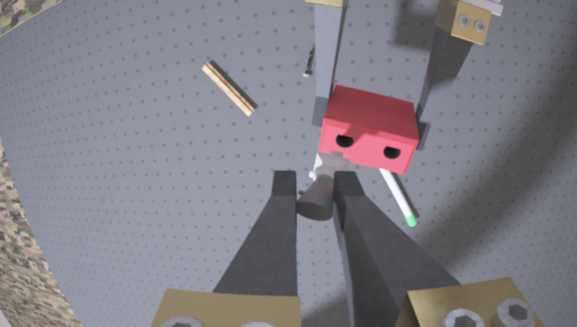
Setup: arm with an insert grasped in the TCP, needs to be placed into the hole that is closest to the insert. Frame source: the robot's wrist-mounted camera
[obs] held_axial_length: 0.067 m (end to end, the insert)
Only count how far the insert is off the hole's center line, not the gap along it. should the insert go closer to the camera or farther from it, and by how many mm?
closer to the camera, 2.7 mm
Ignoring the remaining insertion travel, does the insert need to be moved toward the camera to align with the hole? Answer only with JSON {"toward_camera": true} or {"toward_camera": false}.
{"toward_camera": true}
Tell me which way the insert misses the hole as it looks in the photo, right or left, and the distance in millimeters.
Left, 2.4 millimeters
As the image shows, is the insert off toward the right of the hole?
No
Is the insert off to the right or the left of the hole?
It's off to the left.
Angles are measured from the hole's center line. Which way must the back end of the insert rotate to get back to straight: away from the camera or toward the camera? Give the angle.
Away from the camera, 22°
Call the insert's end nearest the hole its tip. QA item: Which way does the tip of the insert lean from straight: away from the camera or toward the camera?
The tip leans 22° away from the camera.
